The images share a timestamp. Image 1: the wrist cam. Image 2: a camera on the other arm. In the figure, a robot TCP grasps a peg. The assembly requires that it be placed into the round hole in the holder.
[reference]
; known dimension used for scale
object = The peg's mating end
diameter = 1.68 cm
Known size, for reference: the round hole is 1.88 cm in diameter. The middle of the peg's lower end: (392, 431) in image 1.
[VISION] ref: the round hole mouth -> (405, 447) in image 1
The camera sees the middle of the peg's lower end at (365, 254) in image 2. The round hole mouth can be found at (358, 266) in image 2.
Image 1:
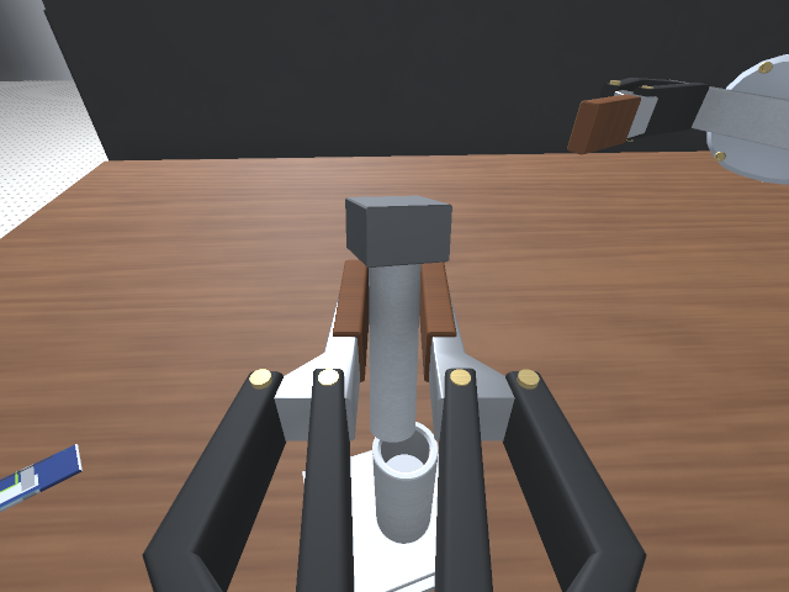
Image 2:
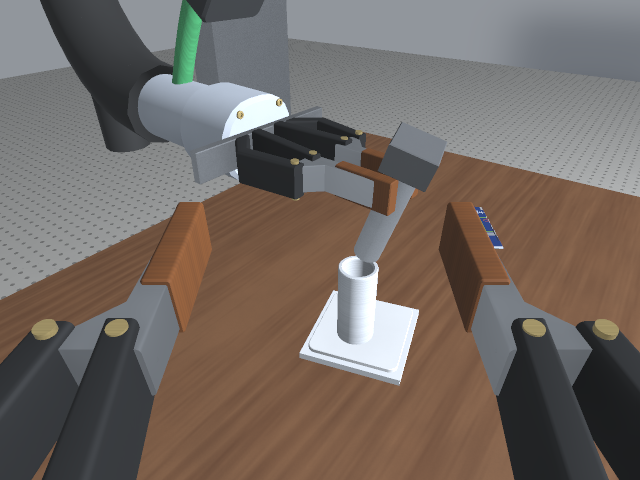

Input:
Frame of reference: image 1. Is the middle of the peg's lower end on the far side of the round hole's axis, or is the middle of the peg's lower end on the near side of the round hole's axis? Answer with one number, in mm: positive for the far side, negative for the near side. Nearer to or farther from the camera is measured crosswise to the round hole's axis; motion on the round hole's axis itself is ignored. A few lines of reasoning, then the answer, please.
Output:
Image 1: lower end at (392, 431), round hole at (405, 447)
Image 2: lower end at (365, 254), round hole at (358, 266)
Let g be the gap along the axis, d the offset away from image 1's camera, and s the offset to the right in image 1
s ≈ -4.9 mm
In image 1 it looks 5.6 mm out along the axis: 0.52 g + 0.85 d + 0.02 s = 5.6
In image 2 it looks 8.1 mm out along the axis: 0.81 g - 0.33 d - 0.49 s = 8.1
Solving: g = 7.8 mm, d = 1.9 mm
=> 1.9
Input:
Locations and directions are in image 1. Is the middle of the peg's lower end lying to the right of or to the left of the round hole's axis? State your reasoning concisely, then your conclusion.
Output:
Lower end at (392, 431), round hole at (405, 447)
Gap along the axis ≈ 7.8 mm
Pushed straight in, it lands at (392, 443)
Its miss has a component of 12.8 px left
Scale that way ≈ 2.62 px/mm
Offset = 12.8 / 2.62 = 4.9 mm
=> Left
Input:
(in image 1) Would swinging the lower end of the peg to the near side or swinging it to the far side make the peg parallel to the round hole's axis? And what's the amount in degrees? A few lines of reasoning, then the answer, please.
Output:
If it were straight, the peg would be seen about 33° from end-on
It's seen about 53° from end-on
Its rear end leans 53 - 33 = 20° to the far side, so its lower end points to the near side
=> Far side, 20 degrees
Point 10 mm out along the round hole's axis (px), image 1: (405, 432)
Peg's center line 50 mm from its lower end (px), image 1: (394, 305)
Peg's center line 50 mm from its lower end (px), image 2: (394, 194)
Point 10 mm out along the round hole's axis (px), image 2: (358, 253)
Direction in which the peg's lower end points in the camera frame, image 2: [-0.25, 0.67, 0.69]
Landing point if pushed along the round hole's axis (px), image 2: (365, 264)
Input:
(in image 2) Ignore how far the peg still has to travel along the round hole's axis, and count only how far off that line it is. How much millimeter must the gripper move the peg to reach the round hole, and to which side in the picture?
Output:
4.3 mm to the left
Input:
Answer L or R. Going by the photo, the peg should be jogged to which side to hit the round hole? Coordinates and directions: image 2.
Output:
L
